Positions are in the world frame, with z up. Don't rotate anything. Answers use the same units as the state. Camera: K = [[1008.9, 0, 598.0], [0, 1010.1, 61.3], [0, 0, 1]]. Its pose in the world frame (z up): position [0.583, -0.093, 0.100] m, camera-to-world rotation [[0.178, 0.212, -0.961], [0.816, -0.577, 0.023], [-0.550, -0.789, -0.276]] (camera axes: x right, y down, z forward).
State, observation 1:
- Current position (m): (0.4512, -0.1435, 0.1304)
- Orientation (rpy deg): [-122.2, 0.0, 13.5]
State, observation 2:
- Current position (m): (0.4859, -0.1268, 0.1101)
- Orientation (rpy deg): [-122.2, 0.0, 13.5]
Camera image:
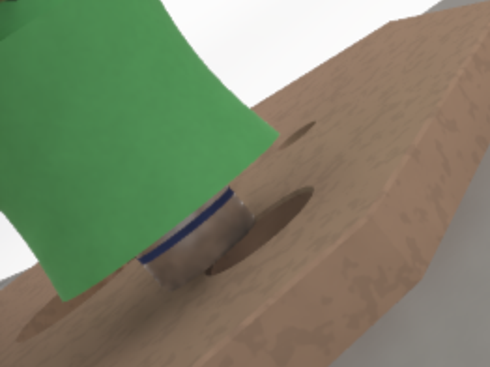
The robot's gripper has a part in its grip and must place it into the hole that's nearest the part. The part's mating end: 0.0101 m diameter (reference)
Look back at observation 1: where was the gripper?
(0.4512, -0.1435, 0.1304)
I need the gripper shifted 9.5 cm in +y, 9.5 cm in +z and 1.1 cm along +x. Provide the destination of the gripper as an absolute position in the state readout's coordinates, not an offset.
(0.4969, -0.0318, 0.2051)
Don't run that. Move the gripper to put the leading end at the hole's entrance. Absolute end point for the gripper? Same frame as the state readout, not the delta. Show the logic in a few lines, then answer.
Now at (0.4859, -0.1268, 0.1101)
Move by (0.0002, 0.0050, -0.0005)
x: 0.4859 + 0.0002 = 0.4861
y: -0.1268 + 0.0050 = -0.1218
z: 0.1101 - 0.0005 = 0.1096
=> (0.4861, -0.1218, 0.1096)
